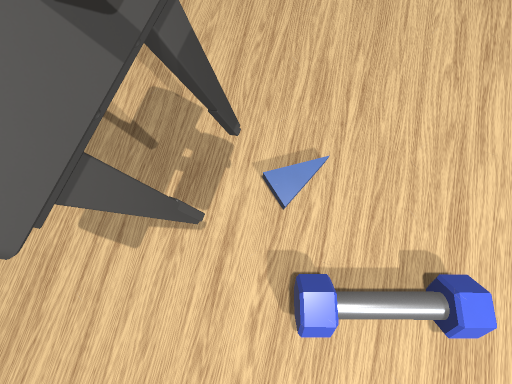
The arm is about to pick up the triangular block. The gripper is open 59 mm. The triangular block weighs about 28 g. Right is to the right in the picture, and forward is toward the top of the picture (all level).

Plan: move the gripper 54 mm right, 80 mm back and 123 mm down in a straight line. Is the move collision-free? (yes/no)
no
